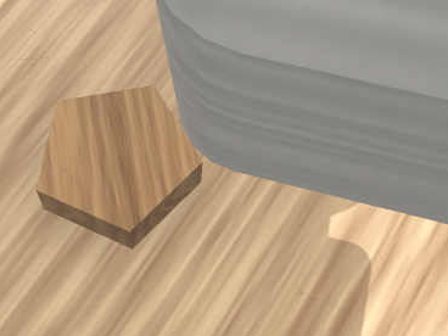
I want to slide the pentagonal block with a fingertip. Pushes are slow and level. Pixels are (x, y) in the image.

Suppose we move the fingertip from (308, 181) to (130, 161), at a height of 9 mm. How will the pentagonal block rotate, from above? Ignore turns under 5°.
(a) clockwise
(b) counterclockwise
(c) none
c
